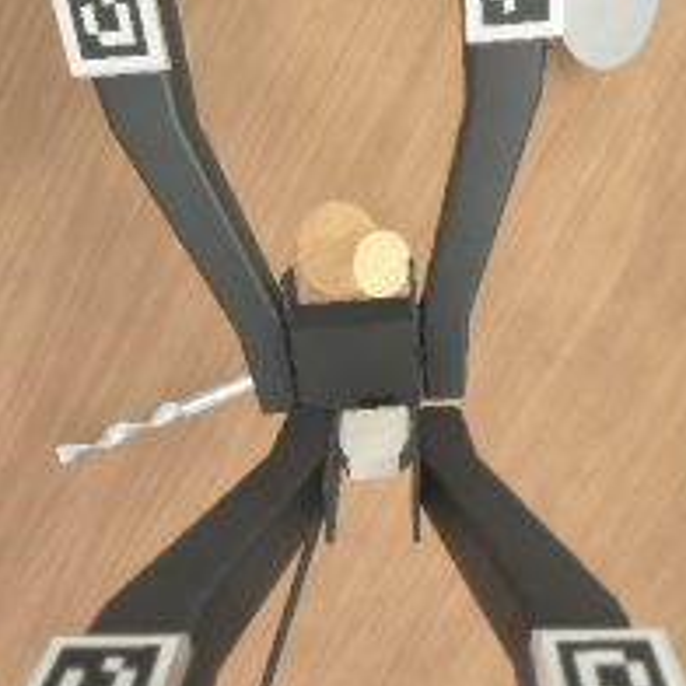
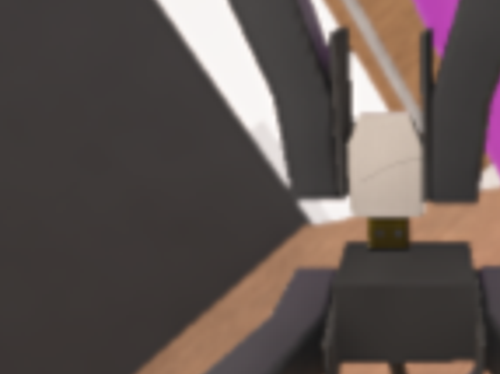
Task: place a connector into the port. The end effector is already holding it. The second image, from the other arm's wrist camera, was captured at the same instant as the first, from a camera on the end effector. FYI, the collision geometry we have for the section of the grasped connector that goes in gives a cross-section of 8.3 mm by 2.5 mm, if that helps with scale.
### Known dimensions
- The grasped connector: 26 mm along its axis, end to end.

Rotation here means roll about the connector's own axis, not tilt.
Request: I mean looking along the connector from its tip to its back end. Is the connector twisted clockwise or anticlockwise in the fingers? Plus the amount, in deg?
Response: 5 degrees clockwise
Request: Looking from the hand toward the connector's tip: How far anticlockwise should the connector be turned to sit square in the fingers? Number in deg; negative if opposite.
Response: -5
